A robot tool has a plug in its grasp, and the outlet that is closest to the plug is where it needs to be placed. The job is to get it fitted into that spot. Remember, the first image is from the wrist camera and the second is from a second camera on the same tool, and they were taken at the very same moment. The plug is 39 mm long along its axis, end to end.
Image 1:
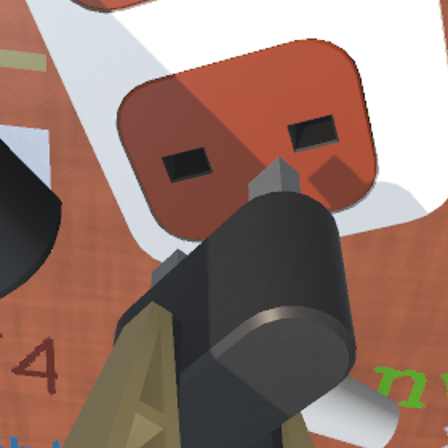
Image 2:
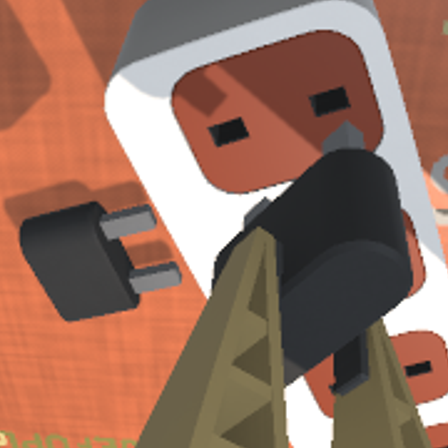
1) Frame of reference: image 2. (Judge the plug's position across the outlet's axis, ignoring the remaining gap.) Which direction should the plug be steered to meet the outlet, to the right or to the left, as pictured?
It should be steered to the left.
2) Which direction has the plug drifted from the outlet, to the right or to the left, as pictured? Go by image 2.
It has drifted to the right.
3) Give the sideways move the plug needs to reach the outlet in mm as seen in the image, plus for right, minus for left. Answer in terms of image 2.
-3.7 mm
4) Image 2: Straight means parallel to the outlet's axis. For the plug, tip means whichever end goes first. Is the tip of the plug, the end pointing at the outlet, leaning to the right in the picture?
Yes
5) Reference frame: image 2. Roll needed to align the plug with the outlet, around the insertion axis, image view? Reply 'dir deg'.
cw 31
